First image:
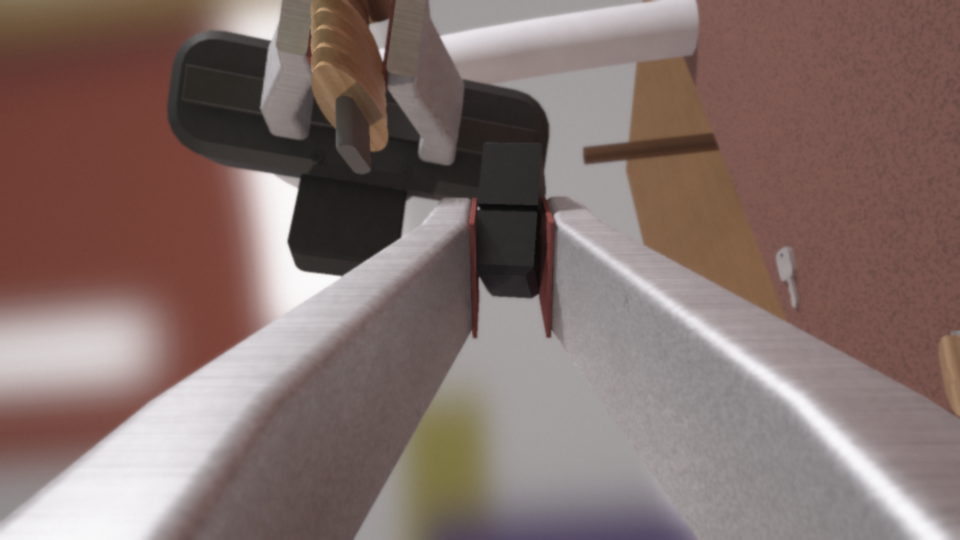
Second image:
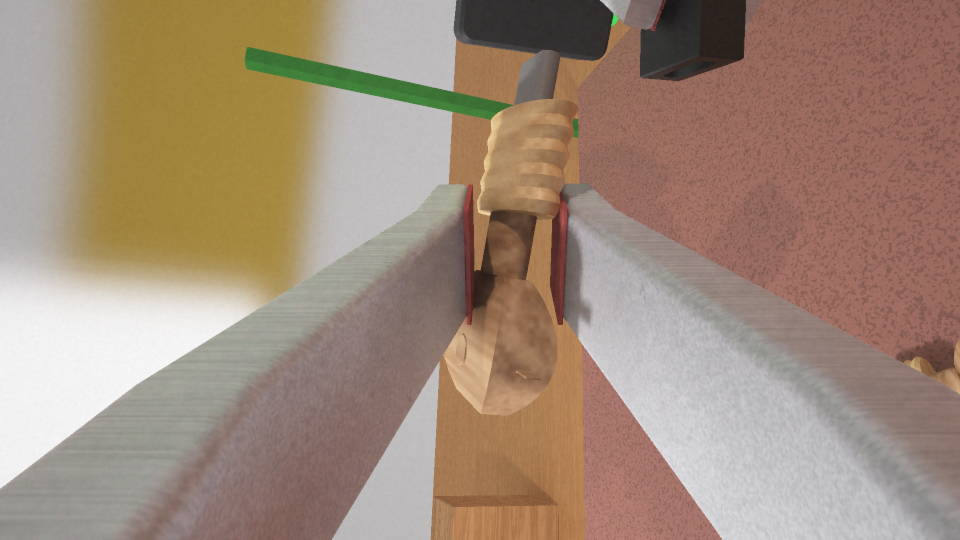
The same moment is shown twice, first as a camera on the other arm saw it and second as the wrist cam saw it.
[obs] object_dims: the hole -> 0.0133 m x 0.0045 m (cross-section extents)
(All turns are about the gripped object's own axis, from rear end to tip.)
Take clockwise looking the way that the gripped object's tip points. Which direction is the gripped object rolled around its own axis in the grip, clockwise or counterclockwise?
Clockwise
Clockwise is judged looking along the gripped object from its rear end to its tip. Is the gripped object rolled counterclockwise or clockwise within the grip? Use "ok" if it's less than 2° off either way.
Clockwise
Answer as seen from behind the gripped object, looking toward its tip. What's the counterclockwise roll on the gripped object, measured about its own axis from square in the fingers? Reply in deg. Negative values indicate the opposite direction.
-20
